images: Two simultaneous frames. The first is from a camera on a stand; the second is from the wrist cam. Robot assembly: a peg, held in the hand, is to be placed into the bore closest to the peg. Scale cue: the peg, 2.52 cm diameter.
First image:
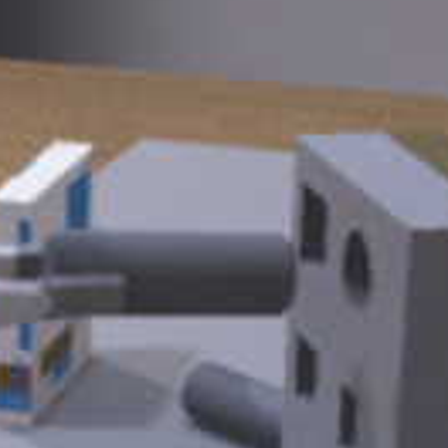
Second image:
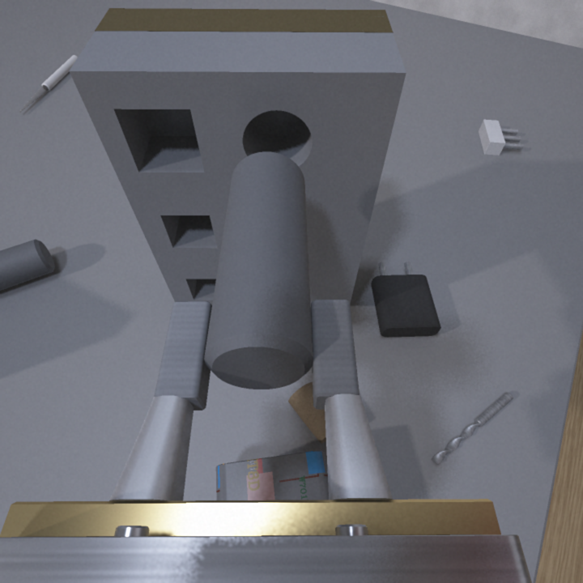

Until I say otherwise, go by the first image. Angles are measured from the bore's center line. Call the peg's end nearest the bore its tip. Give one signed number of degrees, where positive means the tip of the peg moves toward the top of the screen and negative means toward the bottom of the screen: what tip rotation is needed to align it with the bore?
4
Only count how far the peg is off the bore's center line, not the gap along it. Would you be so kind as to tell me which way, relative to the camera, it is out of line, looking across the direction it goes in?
Away from the camera
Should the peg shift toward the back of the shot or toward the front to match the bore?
Toward the front
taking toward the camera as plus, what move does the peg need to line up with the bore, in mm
+2.7 mm
